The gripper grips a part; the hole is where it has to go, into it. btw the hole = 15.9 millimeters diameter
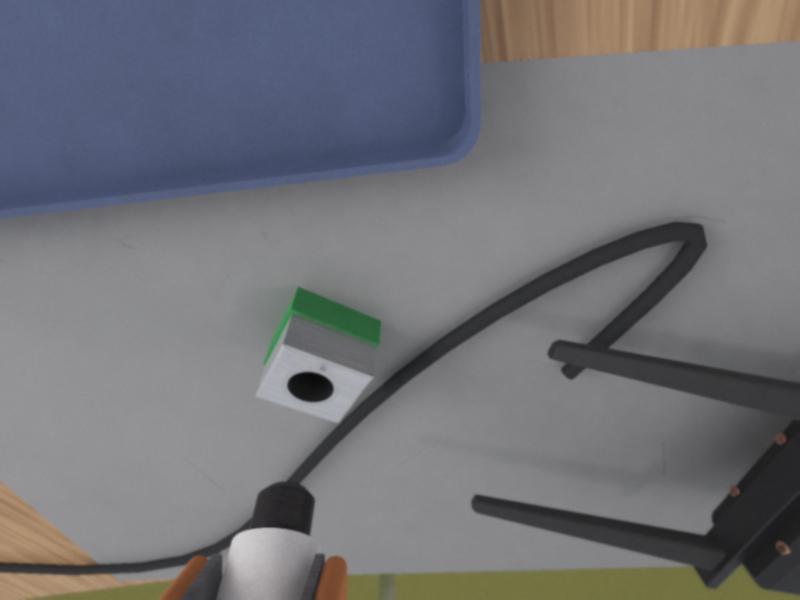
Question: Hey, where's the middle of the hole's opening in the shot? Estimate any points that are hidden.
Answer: (310, 387)

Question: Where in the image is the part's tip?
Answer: (288, 491)

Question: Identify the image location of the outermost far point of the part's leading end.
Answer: (286, 499)

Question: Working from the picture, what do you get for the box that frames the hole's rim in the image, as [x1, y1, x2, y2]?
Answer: [287, 371, 333, 402]

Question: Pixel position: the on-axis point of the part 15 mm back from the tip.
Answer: (276, 550)

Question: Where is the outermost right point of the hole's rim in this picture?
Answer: (333, 391)

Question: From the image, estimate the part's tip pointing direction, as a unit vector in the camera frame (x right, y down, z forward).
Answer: [0.00, -0.65, 0.76]

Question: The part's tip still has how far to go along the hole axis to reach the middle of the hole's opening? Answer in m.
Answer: 0.0367 m

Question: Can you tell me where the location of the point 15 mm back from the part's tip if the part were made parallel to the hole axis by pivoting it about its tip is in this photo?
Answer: (275, 549)

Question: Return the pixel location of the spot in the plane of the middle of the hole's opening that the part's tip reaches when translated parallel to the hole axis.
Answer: (310, 387)

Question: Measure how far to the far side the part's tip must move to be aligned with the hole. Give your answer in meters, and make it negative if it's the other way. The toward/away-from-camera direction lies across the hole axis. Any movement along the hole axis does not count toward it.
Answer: -0.0001
